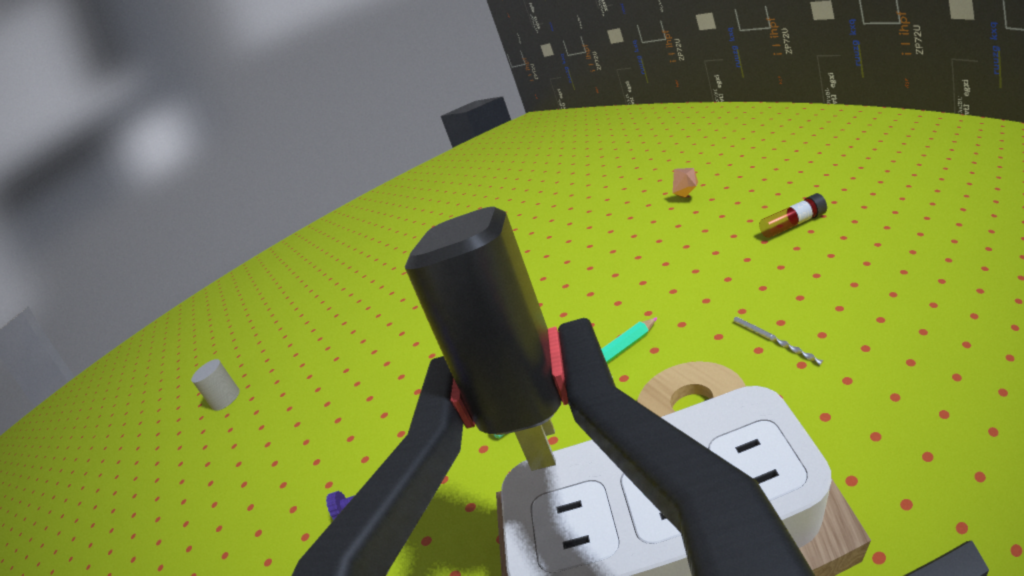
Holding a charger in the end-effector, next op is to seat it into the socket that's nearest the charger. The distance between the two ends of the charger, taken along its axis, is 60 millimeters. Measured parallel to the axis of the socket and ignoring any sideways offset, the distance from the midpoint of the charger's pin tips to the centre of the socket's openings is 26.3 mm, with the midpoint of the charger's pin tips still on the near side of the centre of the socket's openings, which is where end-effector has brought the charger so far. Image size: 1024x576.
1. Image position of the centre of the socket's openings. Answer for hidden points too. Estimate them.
(572, 524)

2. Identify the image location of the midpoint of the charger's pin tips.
(544, 450)

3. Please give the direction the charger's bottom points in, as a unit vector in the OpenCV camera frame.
[0.33, 0.89, 0.33]

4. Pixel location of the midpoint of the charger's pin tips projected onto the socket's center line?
(547, 468)

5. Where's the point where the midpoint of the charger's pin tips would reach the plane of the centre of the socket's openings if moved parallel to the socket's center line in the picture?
(569, 507)

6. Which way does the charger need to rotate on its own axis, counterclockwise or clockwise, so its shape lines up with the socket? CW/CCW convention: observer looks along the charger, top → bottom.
counterclockwise

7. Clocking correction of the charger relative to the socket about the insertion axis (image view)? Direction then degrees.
CCW 4 deg

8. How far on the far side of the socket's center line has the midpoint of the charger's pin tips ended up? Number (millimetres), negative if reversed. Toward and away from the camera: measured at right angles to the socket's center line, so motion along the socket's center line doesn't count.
6

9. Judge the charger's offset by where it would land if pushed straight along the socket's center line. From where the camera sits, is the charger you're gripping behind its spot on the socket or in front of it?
Behind

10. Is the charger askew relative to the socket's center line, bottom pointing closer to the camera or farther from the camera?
closer

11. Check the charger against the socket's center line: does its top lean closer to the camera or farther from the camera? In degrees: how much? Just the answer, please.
farther, 8°

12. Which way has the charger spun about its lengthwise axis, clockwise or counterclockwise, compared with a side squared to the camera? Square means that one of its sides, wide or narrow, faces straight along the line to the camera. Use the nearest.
clockwise
